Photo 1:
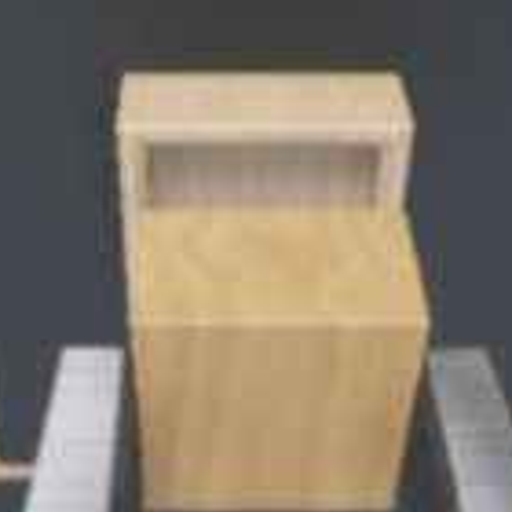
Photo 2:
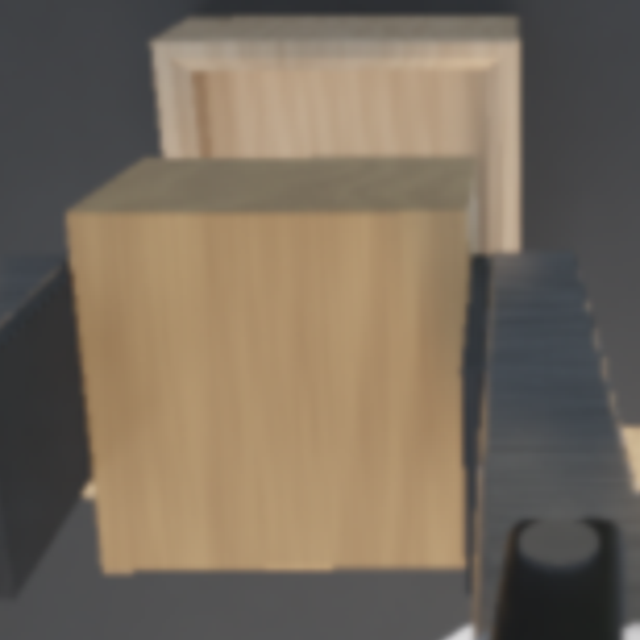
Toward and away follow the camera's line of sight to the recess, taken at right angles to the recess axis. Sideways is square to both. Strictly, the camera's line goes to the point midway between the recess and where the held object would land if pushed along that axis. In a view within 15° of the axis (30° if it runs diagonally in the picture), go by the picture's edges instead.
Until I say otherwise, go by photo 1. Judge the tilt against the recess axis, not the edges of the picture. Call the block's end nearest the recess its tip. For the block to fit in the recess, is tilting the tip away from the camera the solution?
Yes
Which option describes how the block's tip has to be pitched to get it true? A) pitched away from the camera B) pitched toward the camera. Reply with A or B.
A
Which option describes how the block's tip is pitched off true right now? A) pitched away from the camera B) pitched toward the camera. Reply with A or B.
B
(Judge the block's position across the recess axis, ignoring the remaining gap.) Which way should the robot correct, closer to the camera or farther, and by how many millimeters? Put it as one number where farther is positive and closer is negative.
+4.6 mm
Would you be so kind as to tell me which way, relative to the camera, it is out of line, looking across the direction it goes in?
Toward the camera
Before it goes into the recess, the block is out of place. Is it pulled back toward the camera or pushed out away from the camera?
Pulled back
